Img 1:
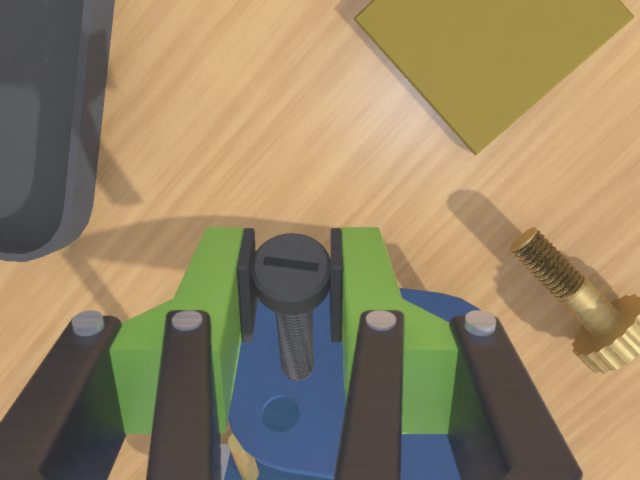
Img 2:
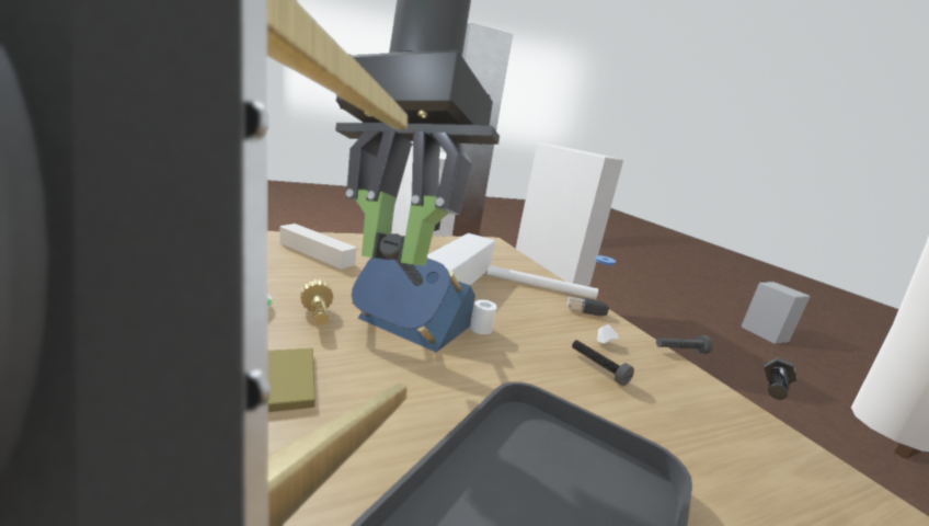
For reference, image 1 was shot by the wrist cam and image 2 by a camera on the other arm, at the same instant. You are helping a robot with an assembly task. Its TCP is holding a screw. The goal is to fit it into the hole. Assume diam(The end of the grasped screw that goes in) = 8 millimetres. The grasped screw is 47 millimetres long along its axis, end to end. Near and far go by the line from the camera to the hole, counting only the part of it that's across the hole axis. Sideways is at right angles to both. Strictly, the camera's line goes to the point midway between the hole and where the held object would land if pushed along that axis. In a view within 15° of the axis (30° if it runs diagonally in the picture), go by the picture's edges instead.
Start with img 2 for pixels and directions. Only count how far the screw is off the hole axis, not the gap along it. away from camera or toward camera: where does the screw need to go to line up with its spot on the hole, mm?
away from camera, 1.9 mm
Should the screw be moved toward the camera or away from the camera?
away from the camera
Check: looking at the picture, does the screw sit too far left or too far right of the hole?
Too far left
